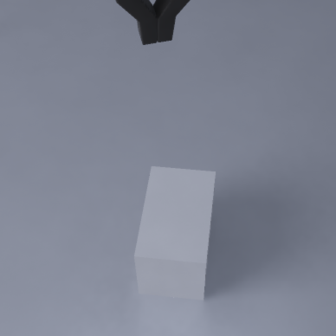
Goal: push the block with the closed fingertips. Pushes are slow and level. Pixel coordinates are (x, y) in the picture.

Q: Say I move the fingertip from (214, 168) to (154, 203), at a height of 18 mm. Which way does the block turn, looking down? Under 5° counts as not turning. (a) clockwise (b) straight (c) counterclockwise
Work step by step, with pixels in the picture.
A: In the picture, it goes mostly left.
The center of mass is at (177, 232).
The push's line passes above the center of mass.
Pushing left, above the center of mass, turns it counterclockwise.
Answer: c
